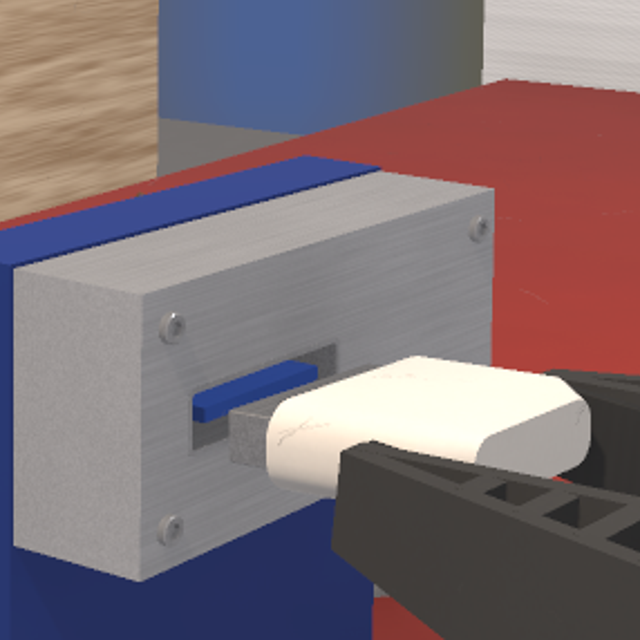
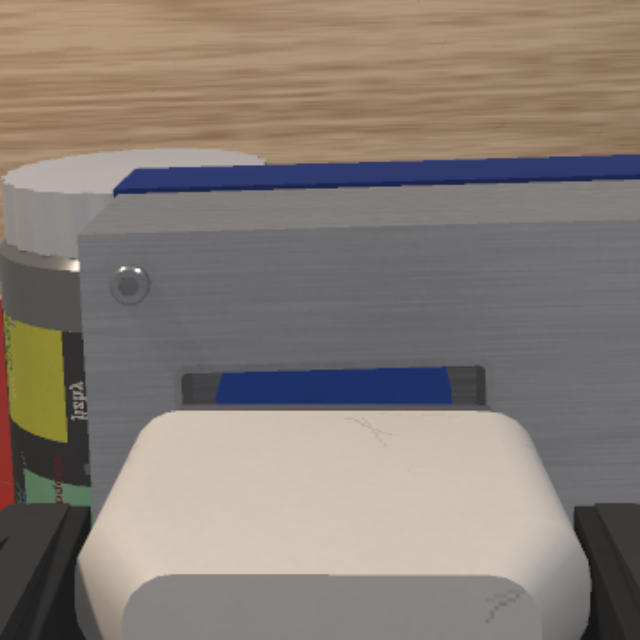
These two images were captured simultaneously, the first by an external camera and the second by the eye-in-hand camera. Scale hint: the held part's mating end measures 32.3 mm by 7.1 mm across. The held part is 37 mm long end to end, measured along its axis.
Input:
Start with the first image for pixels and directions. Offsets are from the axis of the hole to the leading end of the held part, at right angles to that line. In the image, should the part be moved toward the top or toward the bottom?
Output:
Top
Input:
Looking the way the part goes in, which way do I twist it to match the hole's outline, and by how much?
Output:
Counterclockwise, 2°
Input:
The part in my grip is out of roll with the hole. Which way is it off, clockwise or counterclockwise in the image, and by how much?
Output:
Clockwise, by 2°.
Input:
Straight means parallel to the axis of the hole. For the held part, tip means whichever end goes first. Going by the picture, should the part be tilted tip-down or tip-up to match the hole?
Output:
tip-up
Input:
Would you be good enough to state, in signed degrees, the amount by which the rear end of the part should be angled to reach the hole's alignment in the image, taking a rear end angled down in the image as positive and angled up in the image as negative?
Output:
+2°
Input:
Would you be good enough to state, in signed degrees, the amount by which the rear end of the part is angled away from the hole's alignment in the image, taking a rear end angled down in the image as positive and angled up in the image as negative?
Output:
-2°
